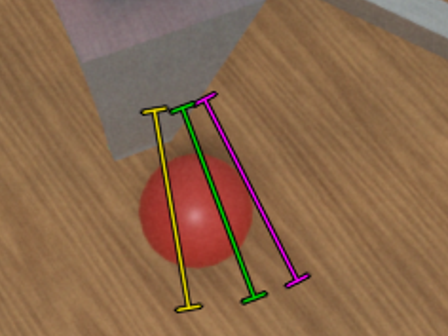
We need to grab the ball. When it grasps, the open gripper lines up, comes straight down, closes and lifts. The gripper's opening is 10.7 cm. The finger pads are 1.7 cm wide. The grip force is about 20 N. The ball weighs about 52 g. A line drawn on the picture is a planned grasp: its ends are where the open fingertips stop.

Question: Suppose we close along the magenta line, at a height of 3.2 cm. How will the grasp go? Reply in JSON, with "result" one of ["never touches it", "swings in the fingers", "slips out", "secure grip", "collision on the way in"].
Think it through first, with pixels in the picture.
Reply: Open fingertips: (204, 99) and (297, 280)
Way in: clear.
The fingers overlap it by 1.5 cm from their tips.
They meet a corner or a slope.
That's too steep for friction to hold.
Answer: {"result": "slips out"}
